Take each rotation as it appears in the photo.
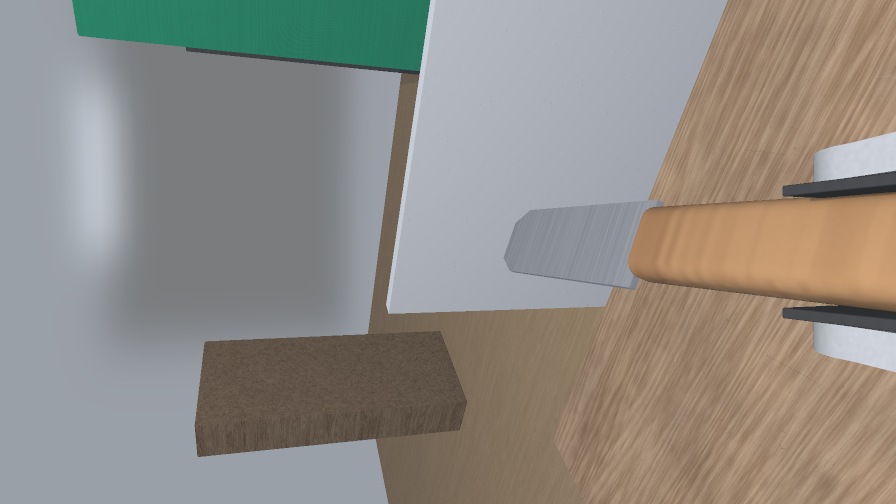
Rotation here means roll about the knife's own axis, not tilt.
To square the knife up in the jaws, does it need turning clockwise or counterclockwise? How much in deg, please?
Counterclockwise, 20°
